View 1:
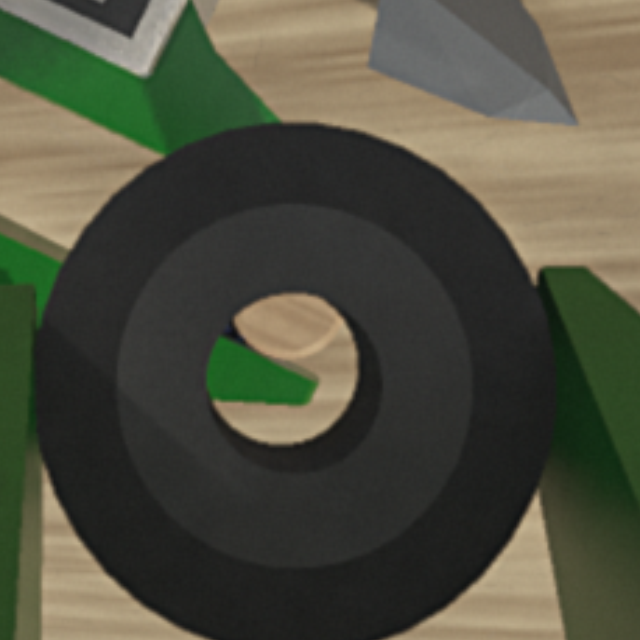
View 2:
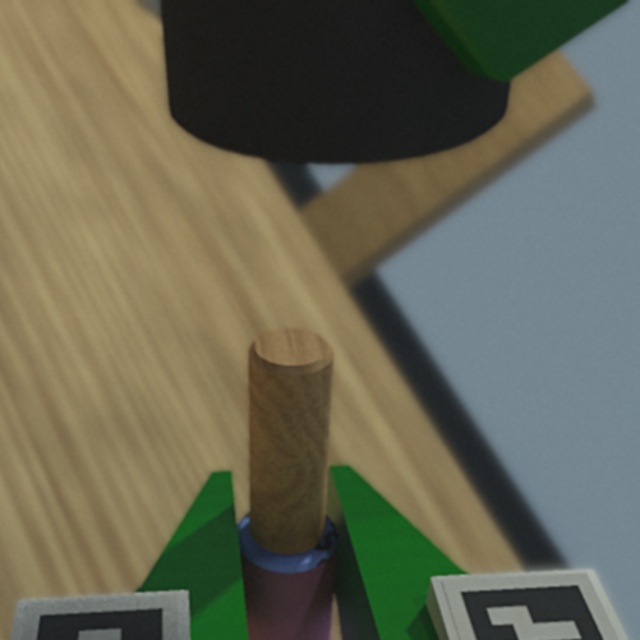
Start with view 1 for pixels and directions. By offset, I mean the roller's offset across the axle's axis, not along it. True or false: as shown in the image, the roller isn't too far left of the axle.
False
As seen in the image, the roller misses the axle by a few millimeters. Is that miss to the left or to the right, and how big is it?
To the left, 3 mm
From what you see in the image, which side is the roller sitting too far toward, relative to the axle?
The left
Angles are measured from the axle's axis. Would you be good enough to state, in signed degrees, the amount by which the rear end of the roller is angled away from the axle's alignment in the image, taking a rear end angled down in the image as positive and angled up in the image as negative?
-2°
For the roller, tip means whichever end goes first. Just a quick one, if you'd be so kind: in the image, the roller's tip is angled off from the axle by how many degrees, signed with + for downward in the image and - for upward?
+2°
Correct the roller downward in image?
No
